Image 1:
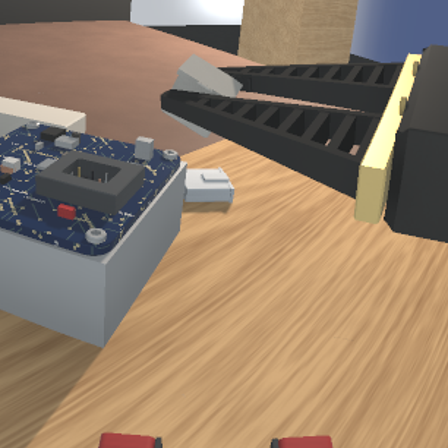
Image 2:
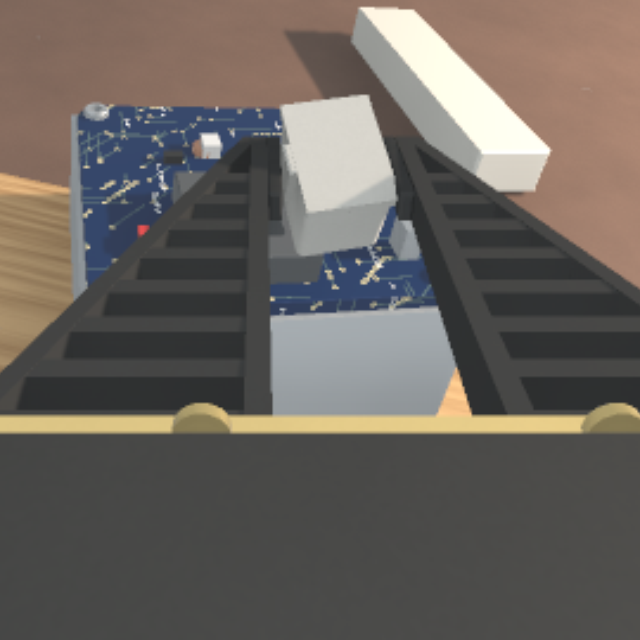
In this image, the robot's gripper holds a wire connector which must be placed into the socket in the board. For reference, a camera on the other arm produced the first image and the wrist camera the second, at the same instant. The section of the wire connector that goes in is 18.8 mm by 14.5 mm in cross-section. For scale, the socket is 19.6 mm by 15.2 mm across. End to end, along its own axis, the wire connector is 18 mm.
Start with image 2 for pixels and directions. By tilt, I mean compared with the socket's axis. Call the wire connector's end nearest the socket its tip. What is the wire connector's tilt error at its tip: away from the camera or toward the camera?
The tip is off by 26° away from the camera.
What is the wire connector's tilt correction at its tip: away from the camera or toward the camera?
The tip needs 26° toward the camera.
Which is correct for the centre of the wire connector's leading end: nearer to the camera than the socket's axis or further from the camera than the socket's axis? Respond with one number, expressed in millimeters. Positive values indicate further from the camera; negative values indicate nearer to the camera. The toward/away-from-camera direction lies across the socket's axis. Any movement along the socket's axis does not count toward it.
-32.0
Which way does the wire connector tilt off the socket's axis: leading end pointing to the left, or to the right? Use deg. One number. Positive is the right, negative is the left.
1
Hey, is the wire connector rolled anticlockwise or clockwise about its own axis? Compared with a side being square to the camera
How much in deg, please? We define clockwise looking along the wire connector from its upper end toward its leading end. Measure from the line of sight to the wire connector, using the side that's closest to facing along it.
26 deg anticlockwise
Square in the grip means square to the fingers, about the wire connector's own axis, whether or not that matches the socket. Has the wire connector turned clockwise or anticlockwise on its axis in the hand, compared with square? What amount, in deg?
11 deg anticlockwise
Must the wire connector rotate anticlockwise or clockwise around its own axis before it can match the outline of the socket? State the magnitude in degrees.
1 deg clockwise
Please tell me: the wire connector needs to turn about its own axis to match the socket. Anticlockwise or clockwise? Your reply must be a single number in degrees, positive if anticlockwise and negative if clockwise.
-1
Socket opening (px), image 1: (91,170)
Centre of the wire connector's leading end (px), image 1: (189,115)
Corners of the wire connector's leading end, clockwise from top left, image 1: (174,93), (218,120), (206,139), (159,110)
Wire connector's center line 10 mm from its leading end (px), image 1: (202,94)
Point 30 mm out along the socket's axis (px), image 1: (94,95)
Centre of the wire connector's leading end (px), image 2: (325,204)
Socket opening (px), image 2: (245,210)
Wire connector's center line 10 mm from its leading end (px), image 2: (332,175)
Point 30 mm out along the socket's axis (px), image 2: (264,97)
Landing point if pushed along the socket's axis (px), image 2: (298,317)
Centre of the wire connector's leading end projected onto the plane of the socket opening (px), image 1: (182,187)
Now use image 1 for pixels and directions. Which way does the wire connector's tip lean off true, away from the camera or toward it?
Away
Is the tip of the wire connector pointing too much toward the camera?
No
